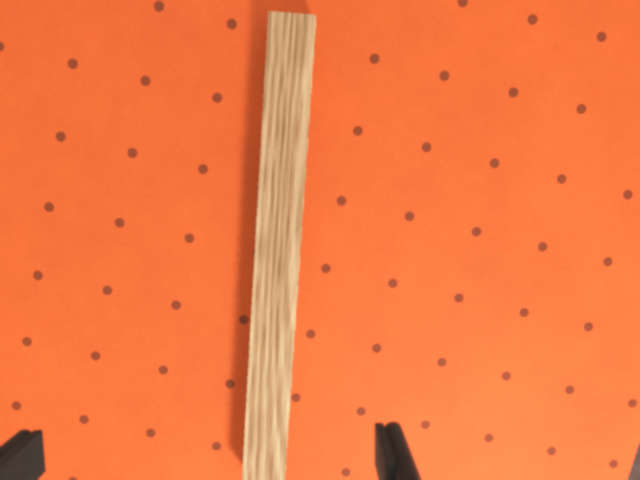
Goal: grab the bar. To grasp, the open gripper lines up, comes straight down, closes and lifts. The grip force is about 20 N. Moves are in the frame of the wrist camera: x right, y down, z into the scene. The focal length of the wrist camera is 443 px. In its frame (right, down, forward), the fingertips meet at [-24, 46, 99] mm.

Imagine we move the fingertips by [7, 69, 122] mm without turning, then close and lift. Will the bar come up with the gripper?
Yes

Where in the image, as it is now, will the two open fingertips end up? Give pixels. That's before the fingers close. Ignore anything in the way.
[211, 471] and [358, 467]

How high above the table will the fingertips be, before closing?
3 mm

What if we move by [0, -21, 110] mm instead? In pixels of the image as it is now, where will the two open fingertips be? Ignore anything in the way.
[190, 295] and [345, 292]

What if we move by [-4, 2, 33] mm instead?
[101, 403] and [347, 398]

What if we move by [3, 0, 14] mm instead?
[90, 423] and [377, 417]

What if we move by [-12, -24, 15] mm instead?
[35, 328] and [321, 323]
